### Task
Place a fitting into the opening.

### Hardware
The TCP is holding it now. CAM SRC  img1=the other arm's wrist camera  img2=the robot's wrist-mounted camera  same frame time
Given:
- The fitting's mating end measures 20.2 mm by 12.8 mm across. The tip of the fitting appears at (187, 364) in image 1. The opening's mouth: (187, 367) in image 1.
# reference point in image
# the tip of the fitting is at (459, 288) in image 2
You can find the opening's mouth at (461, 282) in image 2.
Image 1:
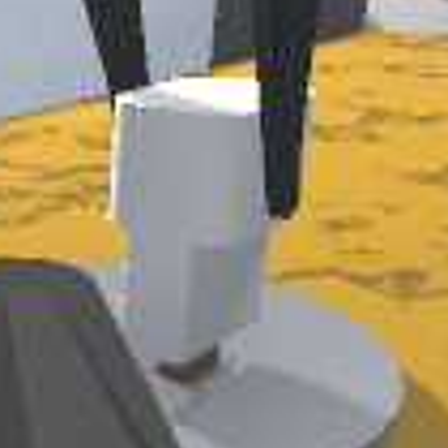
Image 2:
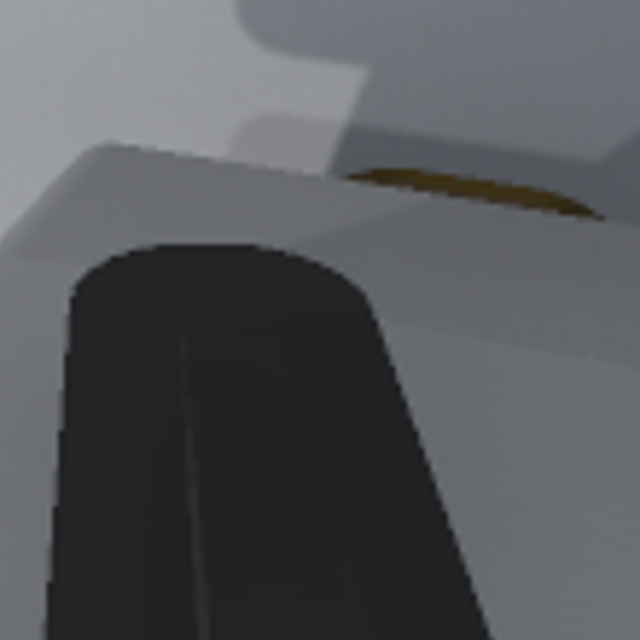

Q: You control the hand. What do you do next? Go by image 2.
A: It's lined up and straight, so slide it straight in.
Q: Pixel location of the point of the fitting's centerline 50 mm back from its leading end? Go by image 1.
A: (205, 189)
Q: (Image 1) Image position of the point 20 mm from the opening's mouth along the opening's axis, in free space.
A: (193, 301)
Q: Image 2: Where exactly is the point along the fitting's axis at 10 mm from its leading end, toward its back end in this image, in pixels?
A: (427, 362)
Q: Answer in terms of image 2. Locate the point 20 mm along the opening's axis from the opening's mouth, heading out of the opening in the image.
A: (393, 442)
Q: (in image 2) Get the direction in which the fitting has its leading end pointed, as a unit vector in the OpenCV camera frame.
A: [0.34, -0.41, 0.85]
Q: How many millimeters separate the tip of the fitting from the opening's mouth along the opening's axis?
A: 0.9 mm
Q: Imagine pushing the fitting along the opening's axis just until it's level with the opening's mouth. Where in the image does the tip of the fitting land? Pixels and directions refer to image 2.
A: (461, 282)
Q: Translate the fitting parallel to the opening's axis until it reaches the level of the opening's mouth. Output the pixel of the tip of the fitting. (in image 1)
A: (187, 367)
